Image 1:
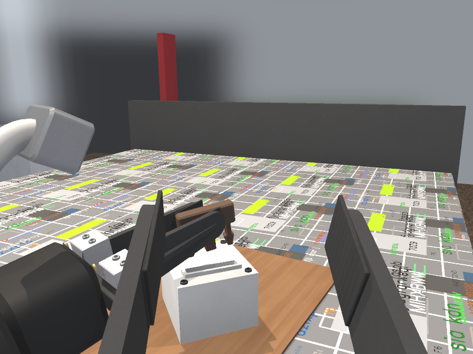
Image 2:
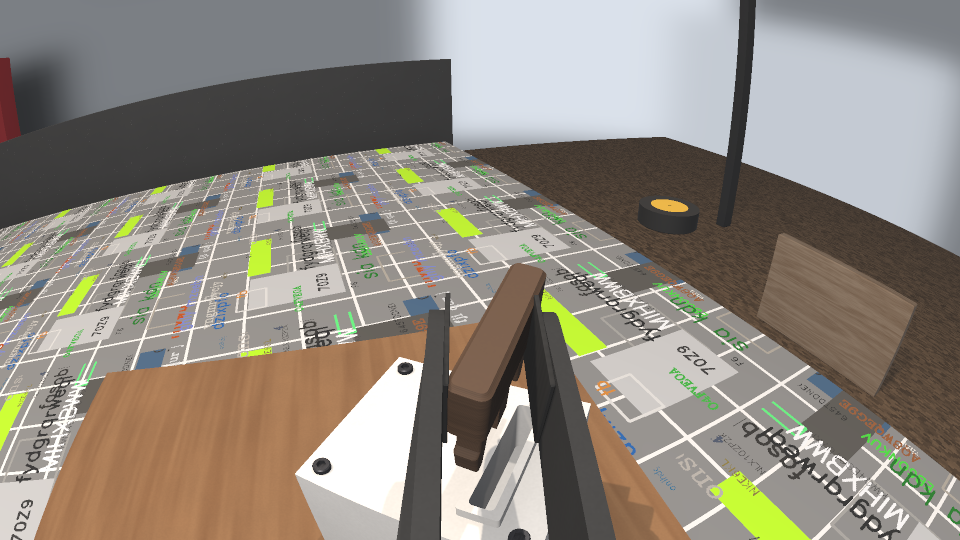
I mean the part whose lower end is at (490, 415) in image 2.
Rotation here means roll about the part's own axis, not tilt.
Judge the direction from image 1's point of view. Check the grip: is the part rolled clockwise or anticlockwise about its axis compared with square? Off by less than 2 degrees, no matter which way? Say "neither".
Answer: Clockwise
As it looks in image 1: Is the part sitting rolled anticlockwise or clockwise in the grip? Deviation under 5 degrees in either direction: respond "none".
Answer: Clockwise
